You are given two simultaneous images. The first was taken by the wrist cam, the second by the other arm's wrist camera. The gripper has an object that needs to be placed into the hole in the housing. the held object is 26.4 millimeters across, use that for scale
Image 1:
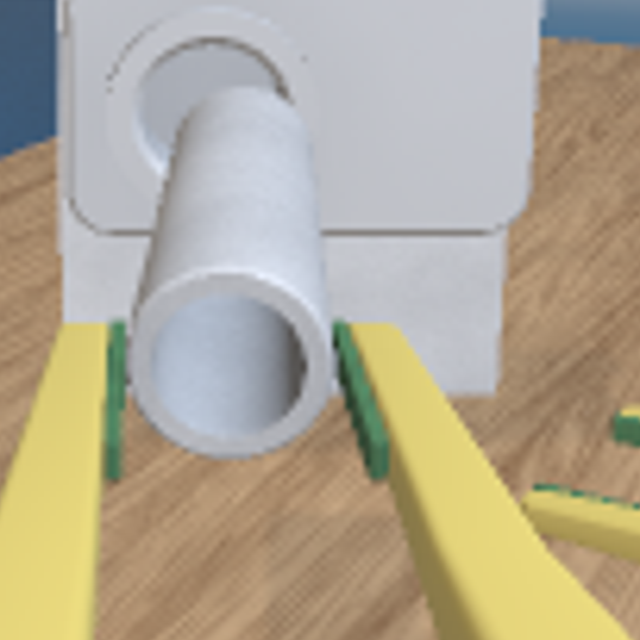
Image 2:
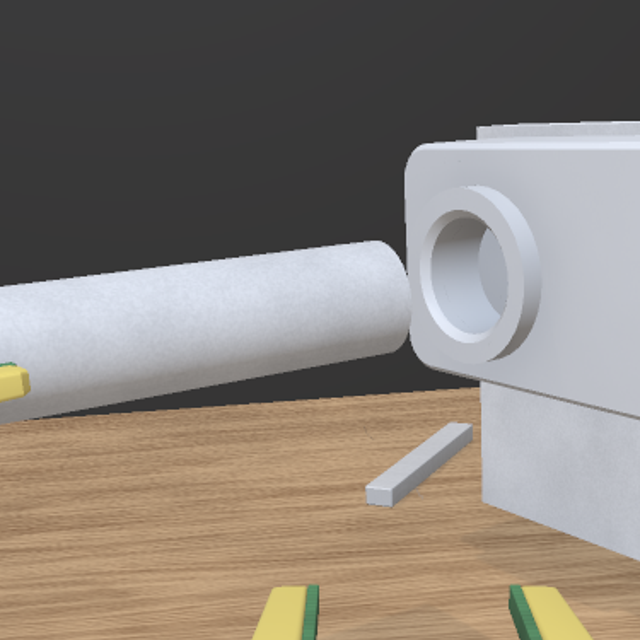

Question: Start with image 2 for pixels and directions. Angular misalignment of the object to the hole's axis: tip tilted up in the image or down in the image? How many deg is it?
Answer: 1° down

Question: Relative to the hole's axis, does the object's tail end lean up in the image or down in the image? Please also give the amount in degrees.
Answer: 1° up

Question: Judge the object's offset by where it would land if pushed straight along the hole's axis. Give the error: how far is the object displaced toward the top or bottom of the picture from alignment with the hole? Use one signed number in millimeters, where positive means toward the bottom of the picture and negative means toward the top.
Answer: +1 mm

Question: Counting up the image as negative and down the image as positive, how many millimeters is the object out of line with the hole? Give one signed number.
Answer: +1 mm

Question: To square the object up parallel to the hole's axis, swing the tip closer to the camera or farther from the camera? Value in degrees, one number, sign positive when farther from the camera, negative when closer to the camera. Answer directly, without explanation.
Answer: 5

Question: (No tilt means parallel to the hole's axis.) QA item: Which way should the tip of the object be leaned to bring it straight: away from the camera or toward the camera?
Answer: The tip should be leaned 5° away from the camera.

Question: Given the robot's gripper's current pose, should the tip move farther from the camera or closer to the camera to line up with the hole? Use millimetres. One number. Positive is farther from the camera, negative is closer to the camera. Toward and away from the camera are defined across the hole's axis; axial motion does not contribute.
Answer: 4

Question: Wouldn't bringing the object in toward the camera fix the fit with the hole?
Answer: No
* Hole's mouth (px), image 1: (212, 115)
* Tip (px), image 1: (242, 154)
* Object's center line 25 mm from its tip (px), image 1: (240, 191)
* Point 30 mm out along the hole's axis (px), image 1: (219, 152)
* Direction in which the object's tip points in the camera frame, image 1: [0.08, -0.25, 0.97]
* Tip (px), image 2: (380, 297)
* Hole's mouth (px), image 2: (461, 277)
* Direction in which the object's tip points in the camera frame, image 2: [0.85, -0.20, 0.48]
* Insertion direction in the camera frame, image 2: [0.81, -0.22, 0.55]
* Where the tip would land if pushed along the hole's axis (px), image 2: (474, 280)
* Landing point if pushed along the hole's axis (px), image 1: (233, 117)
